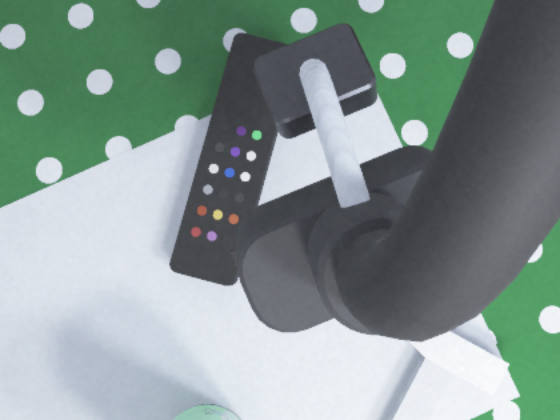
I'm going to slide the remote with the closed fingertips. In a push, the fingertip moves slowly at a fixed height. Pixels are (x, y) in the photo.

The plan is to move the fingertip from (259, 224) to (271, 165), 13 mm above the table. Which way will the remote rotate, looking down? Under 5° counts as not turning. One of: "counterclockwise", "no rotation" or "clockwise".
no rotation
